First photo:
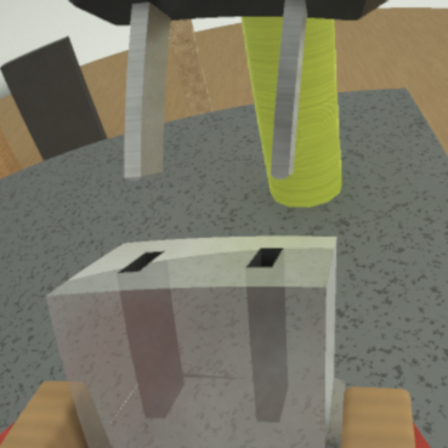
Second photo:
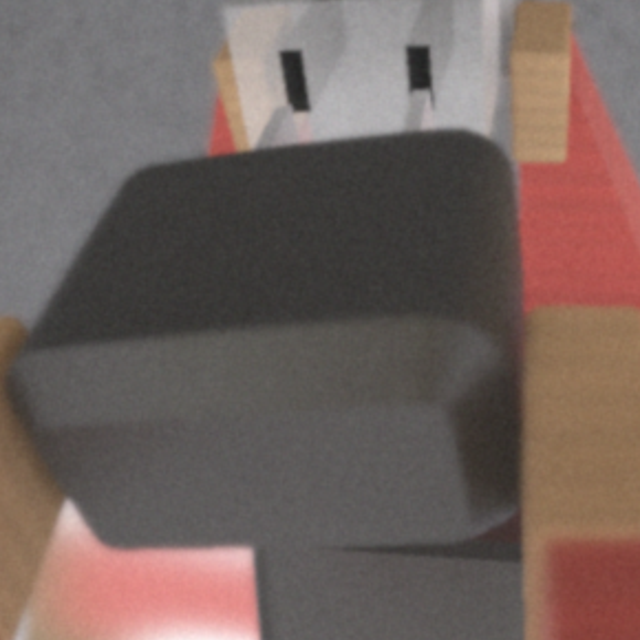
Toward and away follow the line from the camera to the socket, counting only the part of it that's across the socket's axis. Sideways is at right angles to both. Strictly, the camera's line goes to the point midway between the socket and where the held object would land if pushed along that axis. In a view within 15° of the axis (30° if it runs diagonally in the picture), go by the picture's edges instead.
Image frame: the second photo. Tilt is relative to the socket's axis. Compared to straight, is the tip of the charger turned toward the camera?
No
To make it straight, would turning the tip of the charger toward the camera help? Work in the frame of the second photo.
Yes
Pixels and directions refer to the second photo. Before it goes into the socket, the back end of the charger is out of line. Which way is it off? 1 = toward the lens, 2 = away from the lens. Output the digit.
1
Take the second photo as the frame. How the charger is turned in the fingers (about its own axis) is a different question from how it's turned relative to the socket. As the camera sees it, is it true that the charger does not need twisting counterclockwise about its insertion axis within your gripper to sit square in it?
Yes
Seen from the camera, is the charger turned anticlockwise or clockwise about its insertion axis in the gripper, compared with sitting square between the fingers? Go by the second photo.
Anticlockwise
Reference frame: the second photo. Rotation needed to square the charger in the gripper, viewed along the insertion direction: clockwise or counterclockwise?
Clockwise
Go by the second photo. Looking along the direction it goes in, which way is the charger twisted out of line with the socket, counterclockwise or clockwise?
It's twisted 4° counterclockwise out of line.
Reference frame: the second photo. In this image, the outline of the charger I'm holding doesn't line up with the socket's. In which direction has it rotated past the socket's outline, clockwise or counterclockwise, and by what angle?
Counterclockwise, 4°.
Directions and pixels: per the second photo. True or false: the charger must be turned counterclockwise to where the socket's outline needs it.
False
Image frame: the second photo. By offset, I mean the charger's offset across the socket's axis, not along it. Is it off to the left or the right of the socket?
right
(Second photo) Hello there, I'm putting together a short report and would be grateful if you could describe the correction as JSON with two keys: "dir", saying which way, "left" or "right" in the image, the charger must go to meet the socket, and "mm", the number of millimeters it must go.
{"dir": "left", "mm": 1.9}
